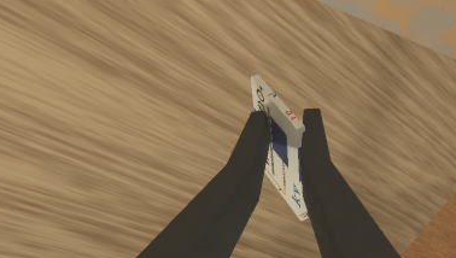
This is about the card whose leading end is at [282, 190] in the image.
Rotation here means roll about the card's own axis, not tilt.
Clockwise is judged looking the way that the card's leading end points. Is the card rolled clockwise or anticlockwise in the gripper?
anticlockwise

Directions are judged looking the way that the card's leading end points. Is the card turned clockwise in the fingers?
no

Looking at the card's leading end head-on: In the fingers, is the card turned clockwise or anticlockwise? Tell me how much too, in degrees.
30° clockwise
